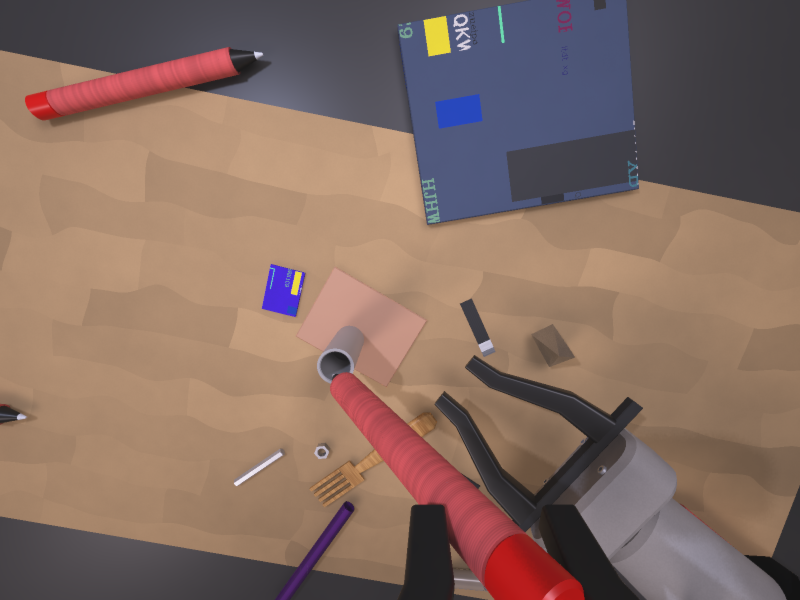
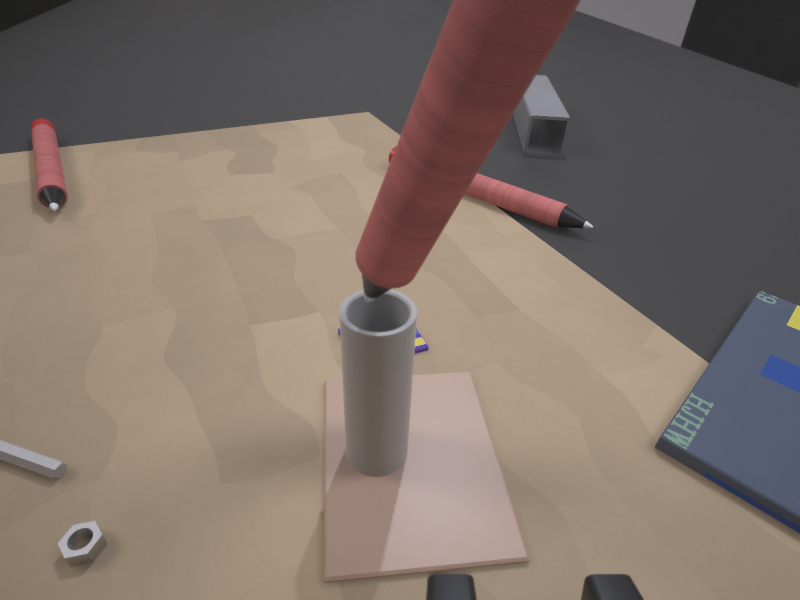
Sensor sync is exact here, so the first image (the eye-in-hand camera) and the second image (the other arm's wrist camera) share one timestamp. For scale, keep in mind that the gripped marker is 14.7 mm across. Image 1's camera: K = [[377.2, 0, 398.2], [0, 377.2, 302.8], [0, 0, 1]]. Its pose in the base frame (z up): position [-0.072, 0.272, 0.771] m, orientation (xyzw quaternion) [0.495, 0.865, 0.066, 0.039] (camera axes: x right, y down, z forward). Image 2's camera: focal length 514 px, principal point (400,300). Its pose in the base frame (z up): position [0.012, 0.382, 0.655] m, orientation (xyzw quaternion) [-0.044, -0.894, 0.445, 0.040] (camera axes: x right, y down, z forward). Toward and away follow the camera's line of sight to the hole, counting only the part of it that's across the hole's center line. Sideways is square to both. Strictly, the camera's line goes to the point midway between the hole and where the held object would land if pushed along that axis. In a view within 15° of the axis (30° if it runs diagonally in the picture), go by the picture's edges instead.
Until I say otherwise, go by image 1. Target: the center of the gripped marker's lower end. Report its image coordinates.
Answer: (333,375)

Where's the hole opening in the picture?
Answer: (335,366)

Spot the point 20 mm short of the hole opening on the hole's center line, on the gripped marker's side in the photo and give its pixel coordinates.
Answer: (328,379)

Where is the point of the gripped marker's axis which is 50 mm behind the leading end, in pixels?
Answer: (368,412)

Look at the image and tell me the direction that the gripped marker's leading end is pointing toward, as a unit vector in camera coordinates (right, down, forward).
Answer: [-0.44, -0.14, 0.88]

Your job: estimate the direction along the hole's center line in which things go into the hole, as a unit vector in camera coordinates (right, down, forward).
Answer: [0.00, -0.15, 0.99]

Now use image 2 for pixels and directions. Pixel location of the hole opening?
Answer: (378,310)

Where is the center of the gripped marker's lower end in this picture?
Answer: (367,299)

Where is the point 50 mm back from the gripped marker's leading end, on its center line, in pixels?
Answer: (436,160)

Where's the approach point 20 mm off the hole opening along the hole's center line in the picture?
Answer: (379,244)

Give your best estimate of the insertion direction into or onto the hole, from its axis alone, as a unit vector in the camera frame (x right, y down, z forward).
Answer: [-0.03, 0.80, 0.60]

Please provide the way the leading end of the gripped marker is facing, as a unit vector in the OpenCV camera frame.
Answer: [-0.29, 0.49, 0.82]

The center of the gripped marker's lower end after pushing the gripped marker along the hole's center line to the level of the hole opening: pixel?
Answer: (367,314)

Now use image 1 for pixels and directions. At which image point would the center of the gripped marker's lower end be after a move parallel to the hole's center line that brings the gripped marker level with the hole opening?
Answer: (335,372)

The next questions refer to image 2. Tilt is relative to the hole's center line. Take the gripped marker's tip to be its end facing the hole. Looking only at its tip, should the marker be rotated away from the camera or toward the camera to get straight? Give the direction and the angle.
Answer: Toward the camera, 23°

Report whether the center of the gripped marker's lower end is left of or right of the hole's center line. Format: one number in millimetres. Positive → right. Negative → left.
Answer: -2.8

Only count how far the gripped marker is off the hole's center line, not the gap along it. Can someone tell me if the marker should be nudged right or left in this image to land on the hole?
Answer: It should be nudged right.

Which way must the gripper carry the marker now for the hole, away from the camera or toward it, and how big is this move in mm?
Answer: Away from the camera, 1.6 mm.

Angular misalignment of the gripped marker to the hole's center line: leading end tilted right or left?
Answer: Left

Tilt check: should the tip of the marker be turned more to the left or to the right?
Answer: right
